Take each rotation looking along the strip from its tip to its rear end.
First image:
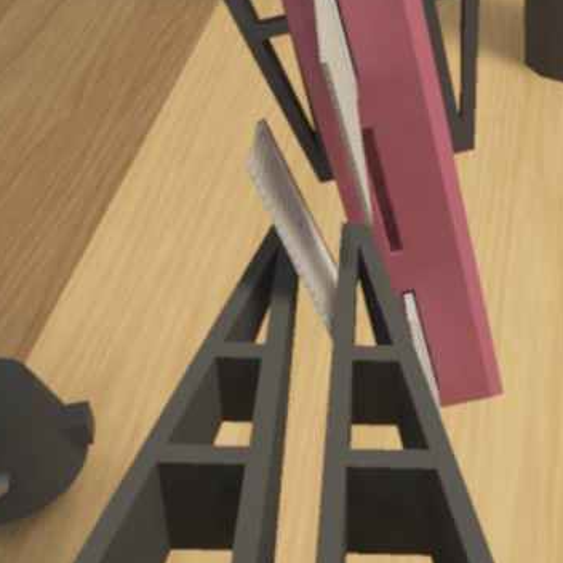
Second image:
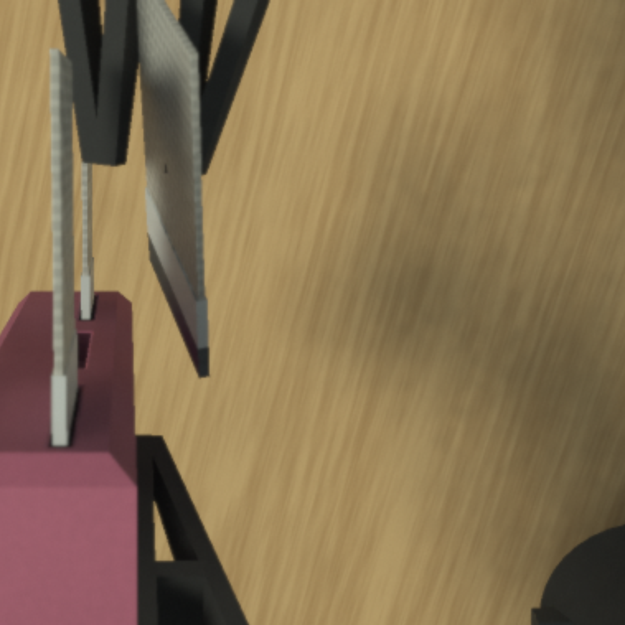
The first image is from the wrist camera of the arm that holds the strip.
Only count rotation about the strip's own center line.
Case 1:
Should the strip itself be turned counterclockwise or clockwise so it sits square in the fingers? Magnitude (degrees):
26 degrees counterclockwise
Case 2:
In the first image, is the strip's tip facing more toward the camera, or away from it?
away
